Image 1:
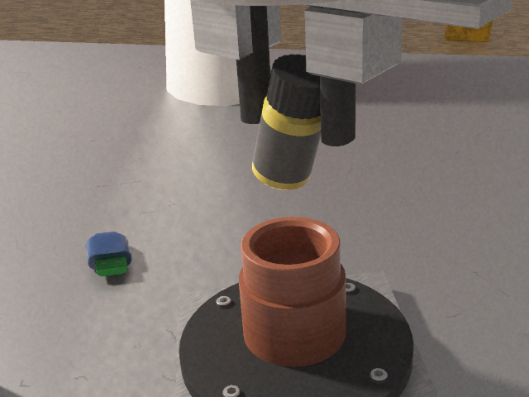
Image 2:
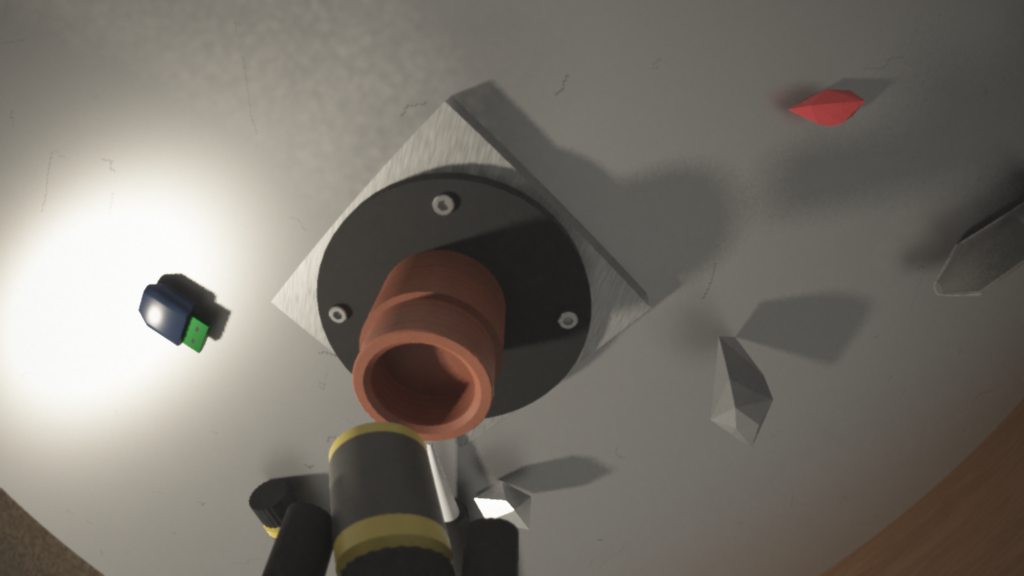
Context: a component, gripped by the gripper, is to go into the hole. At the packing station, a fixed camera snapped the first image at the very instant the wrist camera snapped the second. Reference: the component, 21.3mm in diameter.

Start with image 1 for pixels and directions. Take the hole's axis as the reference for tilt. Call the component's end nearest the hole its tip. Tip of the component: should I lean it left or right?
Right.

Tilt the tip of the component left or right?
Right

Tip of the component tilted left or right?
Left

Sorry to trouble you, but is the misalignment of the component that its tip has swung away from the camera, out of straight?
Yes

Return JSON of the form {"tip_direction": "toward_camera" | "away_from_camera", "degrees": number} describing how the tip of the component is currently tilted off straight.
{"tip_direction": "away_from_camera", "degrees": 12}

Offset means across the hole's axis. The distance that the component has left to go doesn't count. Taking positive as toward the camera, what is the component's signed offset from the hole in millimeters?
-5.8 mm

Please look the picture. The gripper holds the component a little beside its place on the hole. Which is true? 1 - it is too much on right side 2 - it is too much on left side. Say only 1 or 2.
2

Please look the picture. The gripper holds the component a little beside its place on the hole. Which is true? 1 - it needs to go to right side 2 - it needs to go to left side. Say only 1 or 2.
1
